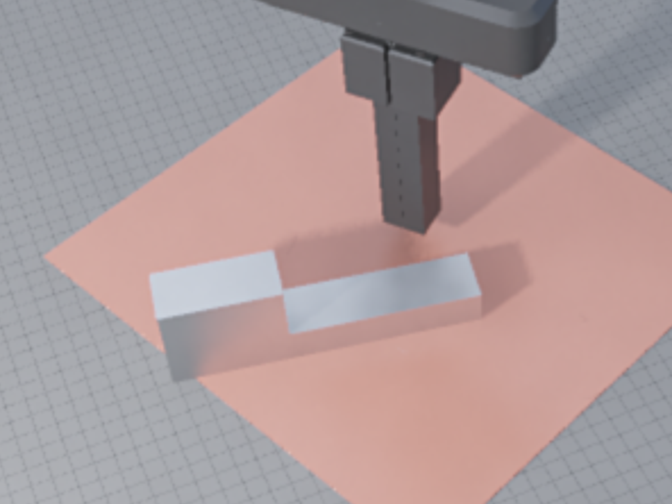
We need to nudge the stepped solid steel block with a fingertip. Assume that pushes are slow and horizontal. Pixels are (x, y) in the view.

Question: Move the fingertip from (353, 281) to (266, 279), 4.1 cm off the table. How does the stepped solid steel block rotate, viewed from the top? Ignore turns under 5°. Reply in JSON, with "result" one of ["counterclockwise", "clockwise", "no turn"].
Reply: {"result": "no turn"}
